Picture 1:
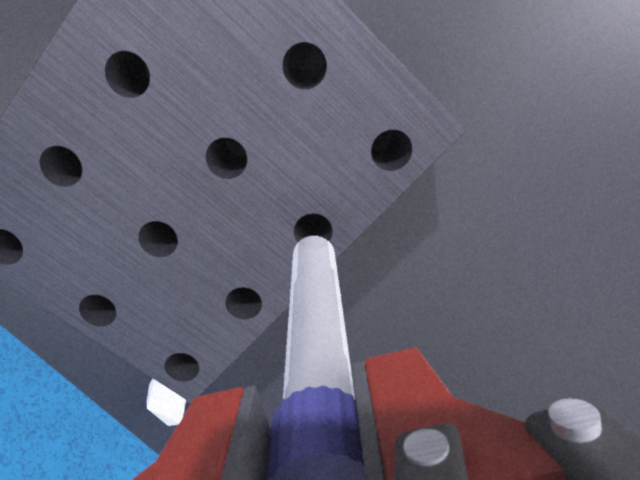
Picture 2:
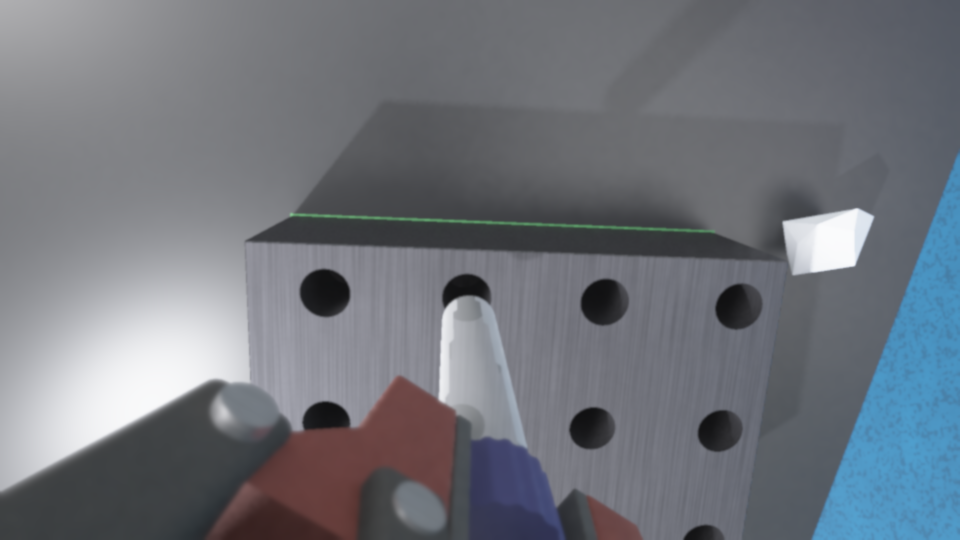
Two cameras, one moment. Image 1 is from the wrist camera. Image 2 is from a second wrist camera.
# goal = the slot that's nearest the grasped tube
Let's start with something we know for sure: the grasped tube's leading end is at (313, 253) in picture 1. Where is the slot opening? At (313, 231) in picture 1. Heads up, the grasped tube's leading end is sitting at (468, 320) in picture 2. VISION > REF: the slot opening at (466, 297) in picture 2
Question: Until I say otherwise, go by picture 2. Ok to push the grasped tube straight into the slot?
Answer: Yes. It's lined up and straight, so push it straight in.
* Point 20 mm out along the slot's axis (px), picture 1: (313, 254)
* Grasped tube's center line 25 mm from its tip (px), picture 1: (315, 292)
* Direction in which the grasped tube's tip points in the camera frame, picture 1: [-0.02, -0.37, 0.93]
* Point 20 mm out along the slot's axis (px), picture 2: (469, 320)
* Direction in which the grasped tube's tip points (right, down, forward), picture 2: [-0.05, -0.23, 0.97]
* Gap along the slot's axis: 19.5 mm
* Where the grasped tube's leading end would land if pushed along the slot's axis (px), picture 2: (466, 298)
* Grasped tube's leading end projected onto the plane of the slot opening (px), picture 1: (313, 231)
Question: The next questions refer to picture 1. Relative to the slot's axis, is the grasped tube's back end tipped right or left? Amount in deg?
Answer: 0 deg
